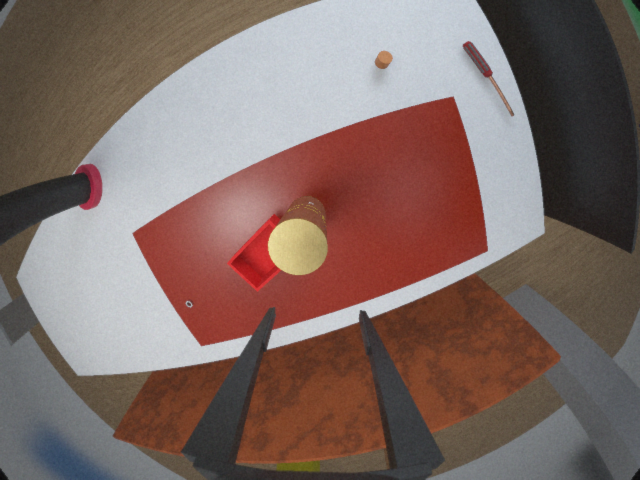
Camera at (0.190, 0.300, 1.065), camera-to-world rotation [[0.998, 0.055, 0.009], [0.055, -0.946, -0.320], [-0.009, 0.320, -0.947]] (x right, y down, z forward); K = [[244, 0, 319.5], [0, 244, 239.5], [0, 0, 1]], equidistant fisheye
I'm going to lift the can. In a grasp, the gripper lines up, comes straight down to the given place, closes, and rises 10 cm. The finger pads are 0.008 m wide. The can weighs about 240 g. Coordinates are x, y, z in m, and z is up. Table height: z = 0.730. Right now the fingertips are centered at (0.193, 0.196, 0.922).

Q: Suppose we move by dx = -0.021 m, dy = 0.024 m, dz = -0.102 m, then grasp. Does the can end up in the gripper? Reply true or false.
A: true

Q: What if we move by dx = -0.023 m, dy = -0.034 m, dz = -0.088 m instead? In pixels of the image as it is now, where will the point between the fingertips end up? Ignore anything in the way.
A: (295, 289)

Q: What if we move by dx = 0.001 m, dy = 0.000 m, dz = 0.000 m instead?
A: (318, 313)

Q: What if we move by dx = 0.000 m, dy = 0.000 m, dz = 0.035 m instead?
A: (316, 347)

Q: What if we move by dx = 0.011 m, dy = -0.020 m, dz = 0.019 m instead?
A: (331, 352)

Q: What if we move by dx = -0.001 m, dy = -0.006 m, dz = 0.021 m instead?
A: (314, 339)

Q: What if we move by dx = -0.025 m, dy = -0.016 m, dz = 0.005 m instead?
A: (282, 332)

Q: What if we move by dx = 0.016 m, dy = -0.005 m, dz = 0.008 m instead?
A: (340, 326)

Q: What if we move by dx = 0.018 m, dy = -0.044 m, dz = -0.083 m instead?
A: (332, 302)
